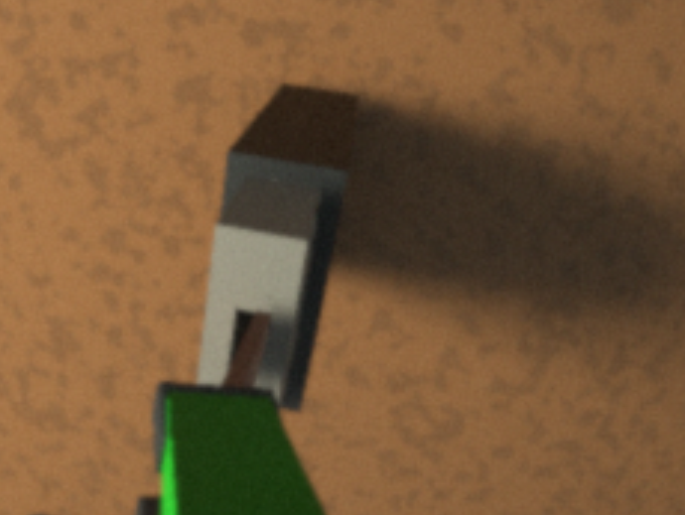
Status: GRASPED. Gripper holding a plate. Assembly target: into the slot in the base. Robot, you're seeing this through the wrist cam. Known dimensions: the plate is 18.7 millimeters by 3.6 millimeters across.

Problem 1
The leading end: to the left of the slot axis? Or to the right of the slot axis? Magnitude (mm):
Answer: right, 3.2 mm
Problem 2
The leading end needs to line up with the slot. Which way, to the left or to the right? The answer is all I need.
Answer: left
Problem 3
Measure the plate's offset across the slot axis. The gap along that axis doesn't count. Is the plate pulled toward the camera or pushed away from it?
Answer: pulled
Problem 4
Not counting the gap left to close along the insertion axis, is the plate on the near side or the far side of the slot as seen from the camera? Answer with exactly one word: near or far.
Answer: near
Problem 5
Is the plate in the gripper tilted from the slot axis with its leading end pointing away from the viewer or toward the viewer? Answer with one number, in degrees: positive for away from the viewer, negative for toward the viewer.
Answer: 0
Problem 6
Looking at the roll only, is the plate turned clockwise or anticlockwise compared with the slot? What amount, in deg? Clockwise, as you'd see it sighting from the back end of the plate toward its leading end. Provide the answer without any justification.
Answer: clockwise, 4 degrees
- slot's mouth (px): (241, 348)
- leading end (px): (256, 347)
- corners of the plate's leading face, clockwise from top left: (256, 309), (272, 313), (255, 382), (240, 377)
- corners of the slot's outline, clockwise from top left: (236, 308), (257, 312), (245, 385), (225, 381)
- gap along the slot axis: 1.5 mm
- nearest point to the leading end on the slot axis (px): (239, 351)
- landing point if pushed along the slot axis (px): (257, 343)
